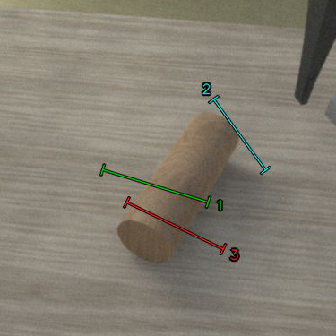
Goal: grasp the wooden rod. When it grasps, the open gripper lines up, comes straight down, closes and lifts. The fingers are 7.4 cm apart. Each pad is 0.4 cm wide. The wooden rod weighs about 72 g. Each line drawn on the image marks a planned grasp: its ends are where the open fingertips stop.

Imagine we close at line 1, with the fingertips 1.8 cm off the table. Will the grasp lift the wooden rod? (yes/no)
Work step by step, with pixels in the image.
Open fingertips: (102, 169) and (208, 202)
Way in: clear.
The fingers overlap it by 1.9 cm from their tips.
Width at the pads: 3.8 cm
Once gripped, the pads press on it about 10° from head-on.
Weight: about 72 g
Center of mass: (181, 183), 0.9 cm horizontally from the middle of where it's gripped
The pads can hold that.
Answer: yes
